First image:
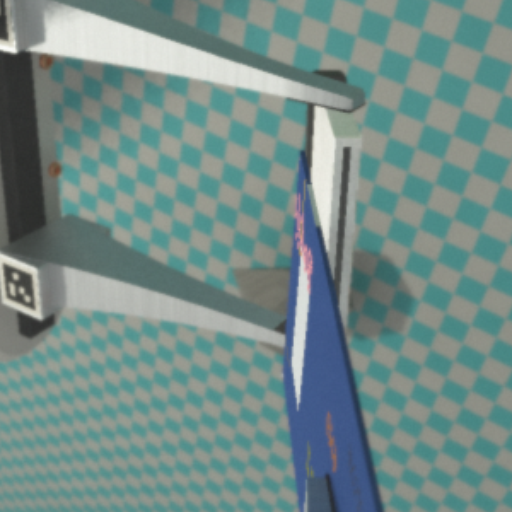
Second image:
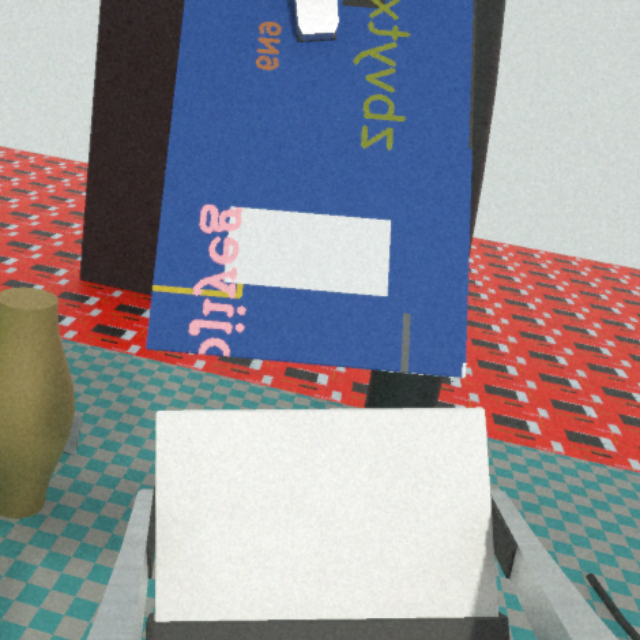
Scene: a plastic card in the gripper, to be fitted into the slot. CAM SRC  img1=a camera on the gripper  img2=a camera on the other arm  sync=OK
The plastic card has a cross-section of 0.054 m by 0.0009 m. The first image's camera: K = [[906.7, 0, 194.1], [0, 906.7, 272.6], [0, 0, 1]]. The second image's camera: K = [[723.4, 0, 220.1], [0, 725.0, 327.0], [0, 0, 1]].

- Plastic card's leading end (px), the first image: [292, 270]
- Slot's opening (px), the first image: [338, 269]
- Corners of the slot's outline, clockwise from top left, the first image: [343, 150], [351, 150], [334, 373], [327, 373]
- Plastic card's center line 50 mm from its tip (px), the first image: [321, 454]
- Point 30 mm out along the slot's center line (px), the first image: [357, 349]
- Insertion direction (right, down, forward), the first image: [0.02, -0.49, 0.87]
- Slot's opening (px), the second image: [318, 409]
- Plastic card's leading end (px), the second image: [304, 363]
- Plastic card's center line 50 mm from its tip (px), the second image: [323, 91]
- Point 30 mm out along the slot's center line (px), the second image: [313, 249]
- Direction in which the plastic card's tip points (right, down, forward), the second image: [-0.09, 0.98, -0.19]
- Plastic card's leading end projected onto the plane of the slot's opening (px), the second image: [305, 406]
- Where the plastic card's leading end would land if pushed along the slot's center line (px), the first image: [290, 253]
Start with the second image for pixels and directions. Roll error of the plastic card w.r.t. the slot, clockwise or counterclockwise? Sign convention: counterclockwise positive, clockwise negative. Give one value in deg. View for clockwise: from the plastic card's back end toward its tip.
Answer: -1
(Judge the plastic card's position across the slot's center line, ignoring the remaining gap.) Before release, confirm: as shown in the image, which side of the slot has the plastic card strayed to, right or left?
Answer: Left
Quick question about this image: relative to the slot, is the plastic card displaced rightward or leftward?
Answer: It's displaced leftward.
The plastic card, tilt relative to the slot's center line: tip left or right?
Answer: Left
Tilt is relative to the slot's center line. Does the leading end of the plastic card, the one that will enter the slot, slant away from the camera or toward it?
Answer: toward
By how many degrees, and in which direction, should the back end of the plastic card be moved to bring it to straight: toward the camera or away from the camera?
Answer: 2°, toward the camera
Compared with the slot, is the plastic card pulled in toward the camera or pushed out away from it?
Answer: Pulled in
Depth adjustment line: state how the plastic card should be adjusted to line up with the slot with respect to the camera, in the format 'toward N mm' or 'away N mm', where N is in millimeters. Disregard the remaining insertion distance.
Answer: away 11 mm
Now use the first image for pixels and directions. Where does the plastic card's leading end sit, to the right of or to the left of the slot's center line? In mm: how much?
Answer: Left, 9 mm
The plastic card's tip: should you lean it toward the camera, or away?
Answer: away
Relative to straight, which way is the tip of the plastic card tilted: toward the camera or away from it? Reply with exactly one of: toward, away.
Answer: toward
